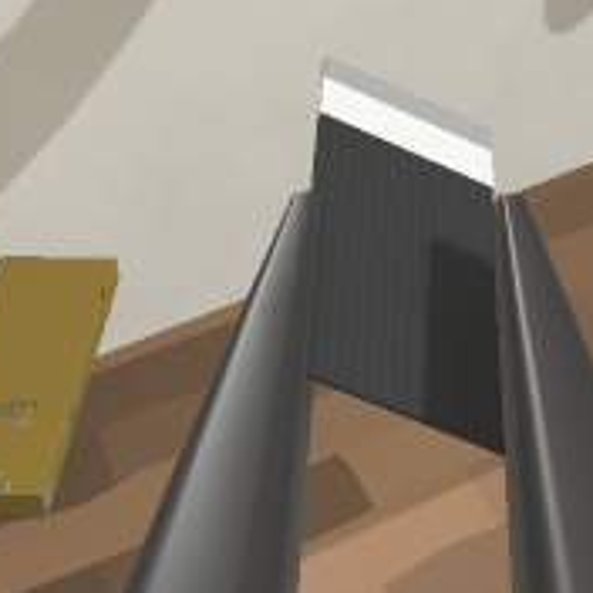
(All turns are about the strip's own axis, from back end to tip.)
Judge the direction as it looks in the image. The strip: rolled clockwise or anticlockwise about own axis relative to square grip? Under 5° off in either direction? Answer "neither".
Clockwise
